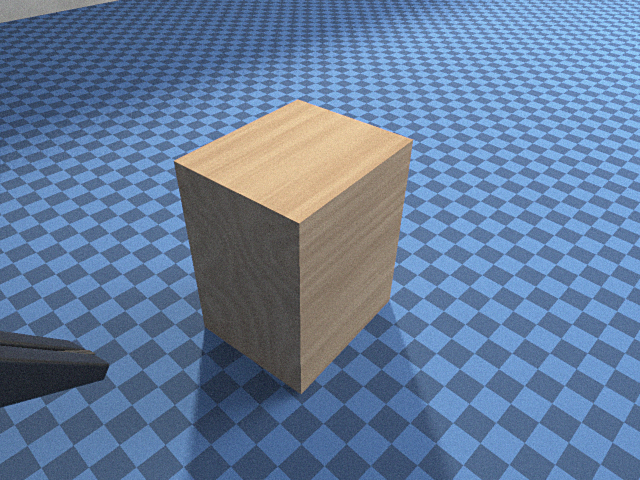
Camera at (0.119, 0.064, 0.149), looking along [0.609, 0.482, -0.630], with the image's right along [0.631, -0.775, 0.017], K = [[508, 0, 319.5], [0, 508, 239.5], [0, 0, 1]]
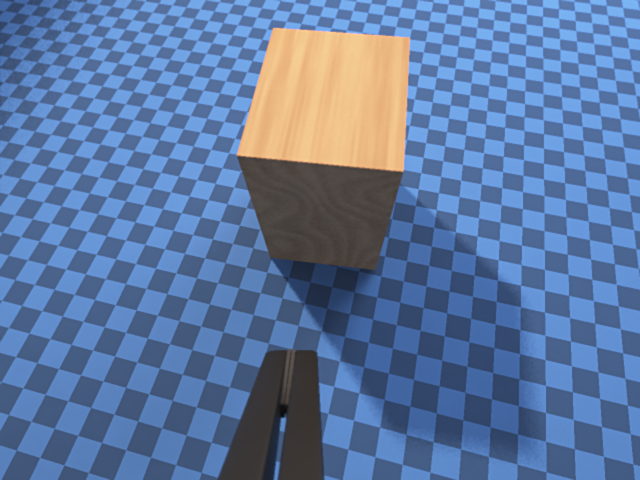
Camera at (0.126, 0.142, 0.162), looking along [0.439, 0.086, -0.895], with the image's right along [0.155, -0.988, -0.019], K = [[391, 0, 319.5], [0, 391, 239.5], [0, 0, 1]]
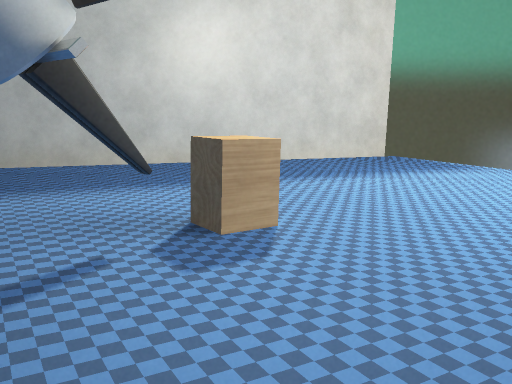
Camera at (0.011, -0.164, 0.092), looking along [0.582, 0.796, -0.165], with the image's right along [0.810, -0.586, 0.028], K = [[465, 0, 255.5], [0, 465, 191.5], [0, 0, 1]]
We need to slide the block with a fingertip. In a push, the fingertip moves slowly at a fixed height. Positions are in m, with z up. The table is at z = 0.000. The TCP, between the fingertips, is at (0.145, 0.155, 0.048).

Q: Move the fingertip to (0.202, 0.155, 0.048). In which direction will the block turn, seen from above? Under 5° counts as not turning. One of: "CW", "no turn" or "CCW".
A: no turn
